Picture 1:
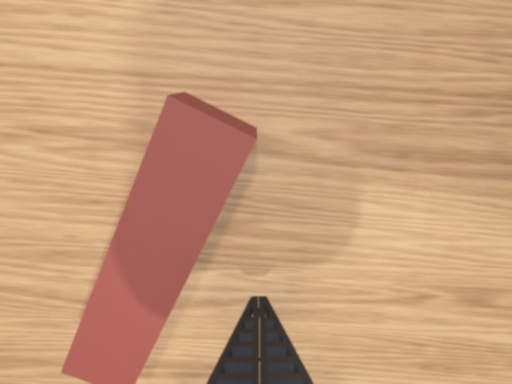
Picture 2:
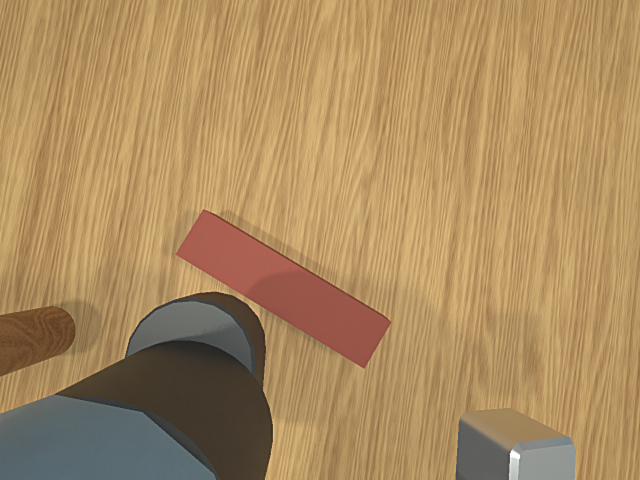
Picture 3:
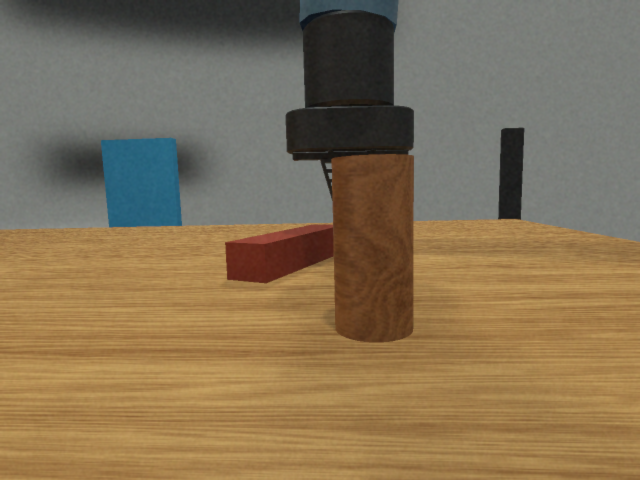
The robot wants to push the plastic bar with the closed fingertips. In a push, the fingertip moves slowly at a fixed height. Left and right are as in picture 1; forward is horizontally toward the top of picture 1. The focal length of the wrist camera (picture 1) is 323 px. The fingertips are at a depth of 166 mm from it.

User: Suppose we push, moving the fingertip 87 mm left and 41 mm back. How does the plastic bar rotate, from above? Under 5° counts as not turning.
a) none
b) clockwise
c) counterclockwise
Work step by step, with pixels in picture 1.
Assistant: The push goes from (258, 300) to (102, 360).
In picture 1, it goes mostly left.
The center of mass is at (154, 254).
The push's line passes below the center of mass.
Pushing left, below the center of mass, turns it clockwise.
Answer: b

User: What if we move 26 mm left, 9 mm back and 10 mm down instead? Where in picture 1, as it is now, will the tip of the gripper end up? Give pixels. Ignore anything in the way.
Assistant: (211, 301)
